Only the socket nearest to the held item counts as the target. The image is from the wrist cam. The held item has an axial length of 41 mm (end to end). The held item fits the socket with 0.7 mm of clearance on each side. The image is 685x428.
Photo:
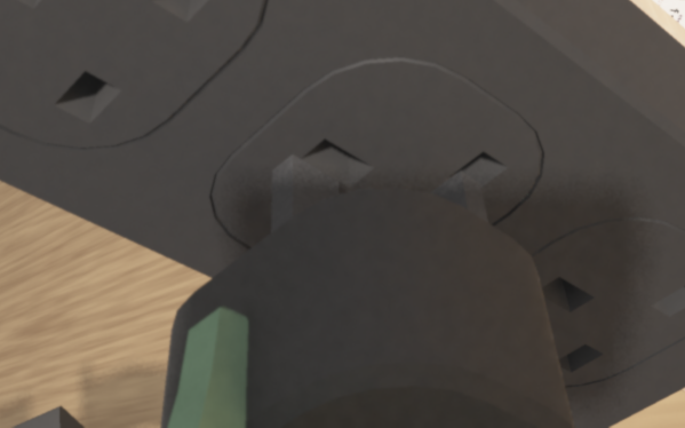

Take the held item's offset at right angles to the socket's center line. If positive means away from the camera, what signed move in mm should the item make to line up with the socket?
+5 mm
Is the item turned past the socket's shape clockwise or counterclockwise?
clockwise
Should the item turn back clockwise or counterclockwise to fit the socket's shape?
counterclockwise
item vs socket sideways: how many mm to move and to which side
4 mm, right
